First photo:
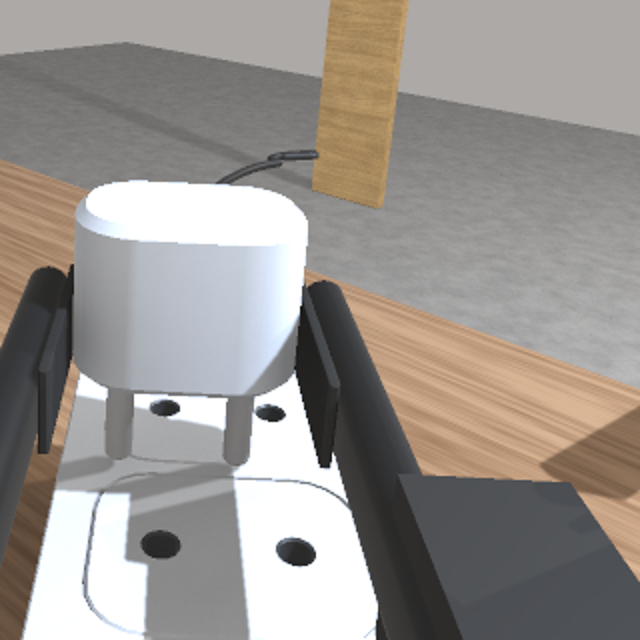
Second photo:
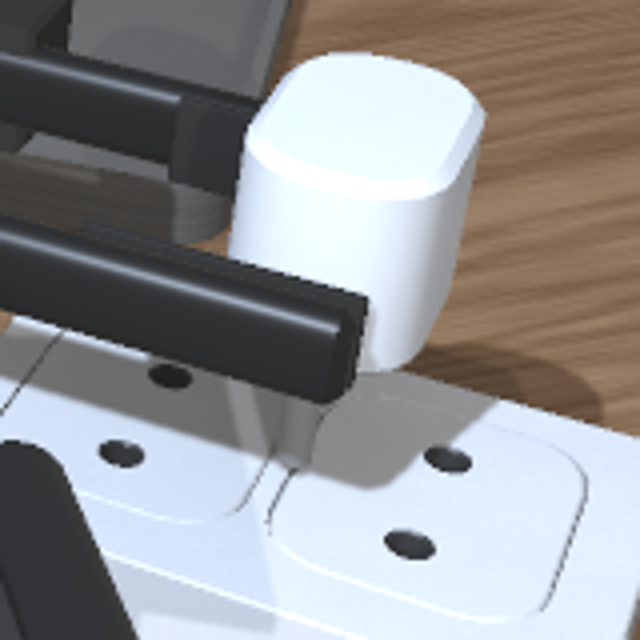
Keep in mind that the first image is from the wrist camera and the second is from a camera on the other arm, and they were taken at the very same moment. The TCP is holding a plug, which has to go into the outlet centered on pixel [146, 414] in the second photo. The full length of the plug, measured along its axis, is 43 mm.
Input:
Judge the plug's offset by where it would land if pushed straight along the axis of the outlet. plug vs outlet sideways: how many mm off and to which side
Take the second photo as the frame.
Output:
19.7 mm, right

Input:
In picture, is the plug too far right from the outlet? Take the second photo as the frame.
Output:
Yes

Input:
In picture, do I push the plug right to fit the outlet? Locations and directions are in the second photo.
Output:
No
